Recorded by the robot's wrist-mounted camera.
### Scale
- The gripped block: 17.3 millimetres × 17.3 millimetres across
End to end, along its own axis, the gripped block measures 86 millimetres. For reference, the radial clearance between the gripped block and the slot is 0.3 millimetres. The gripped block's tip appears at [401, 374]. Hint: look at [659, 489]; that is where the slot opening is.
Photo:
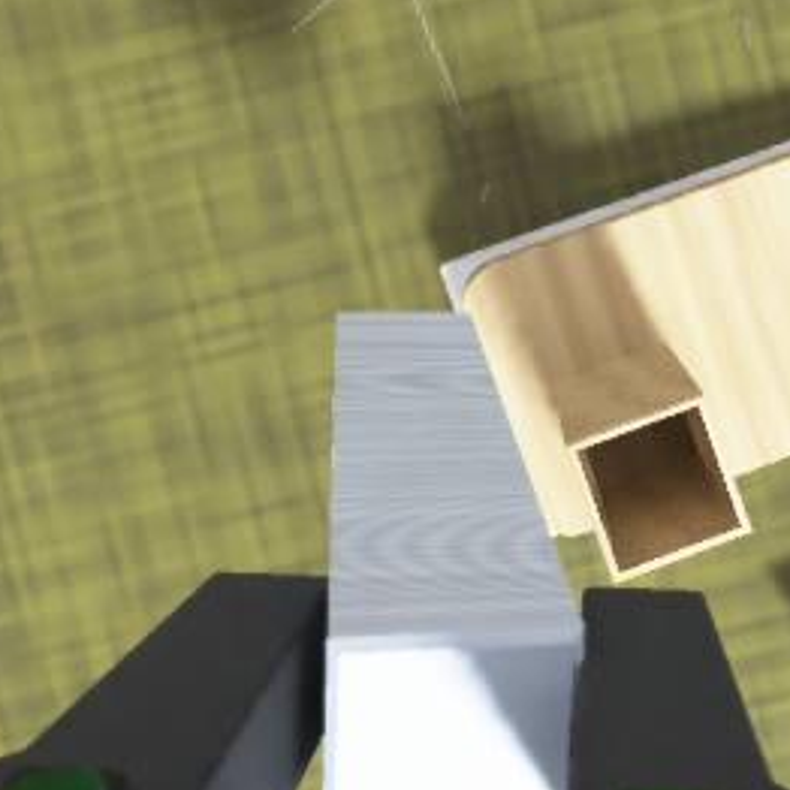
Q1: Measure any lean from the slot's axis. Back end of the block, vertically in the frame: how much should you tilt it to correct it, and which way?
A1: 6.9°, up
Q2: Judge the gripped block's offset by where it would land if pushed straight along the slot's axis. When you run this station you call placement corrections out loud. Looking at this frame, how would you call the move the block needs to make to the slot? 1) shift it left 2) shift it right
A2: 2
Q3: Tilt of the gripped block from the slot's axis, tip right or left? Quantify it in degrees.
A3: left, 7.2°
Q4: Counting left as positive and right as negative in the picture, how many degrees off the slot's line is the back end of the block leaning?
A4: -7.2°
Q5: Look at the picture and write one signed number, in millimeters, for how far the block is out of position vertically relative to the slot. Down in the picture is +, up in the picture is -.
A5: -16.9 mm
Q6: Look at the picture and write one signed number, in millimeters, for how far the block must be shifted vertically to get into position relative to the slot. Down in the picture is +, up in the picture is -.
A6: +16.9 mm
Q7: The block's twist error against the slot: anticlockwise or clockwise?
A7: The twist error is clockwise.
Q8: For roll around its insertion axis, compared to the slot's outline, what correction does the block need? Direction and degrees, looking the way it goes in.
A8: Counterclockwise 21.7°
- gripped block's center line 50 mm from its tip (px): [423, 533]
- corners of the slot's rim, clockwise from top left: [575, 450], [698, 404], [741, 527], [619, 573]
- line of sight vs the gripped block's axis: 17.5°
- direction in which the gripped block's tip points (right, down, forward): [-0.19, -0.12, 0.97]
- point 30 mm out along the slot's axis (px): [688, 561]
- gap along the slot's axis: 3.8 mm
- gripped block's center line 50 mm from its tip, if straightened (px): [355, 472]
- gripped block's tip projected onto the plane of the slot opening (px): [403, 368]
